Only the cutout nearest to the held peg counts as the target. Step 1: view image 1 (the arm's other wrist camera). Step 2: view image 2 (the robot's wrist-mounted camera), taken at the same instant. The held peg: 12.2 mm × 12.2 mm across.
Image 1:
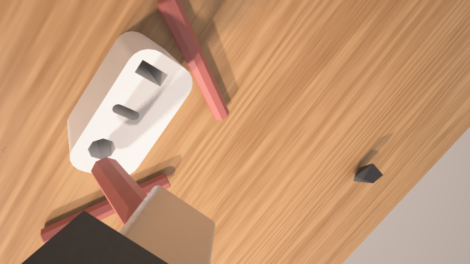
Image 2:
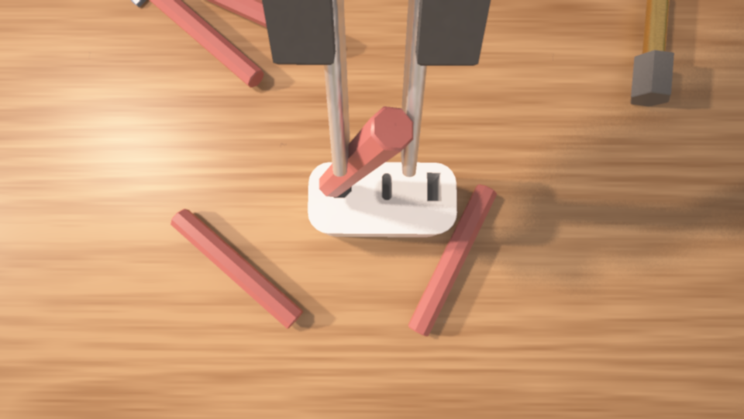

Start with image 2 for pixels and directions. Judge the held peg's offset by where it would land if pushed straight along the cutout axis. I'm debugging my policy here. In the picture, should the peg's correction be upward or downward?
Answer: Upward

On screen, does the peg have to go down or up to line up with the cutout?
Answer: Up

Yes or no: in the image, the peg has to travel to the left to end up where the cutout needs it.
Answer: No

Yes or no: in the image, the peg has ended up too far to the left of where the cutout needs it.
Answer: Yes

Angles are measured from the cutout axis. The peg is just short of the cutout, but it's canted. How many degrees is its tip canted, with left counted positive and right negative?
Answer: +16°

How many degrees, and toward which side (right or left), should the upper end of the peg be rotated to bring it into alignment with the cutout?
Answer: 16° to the left

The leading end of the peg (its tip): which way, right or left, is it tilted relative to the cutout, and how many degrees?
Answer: Left, 16°
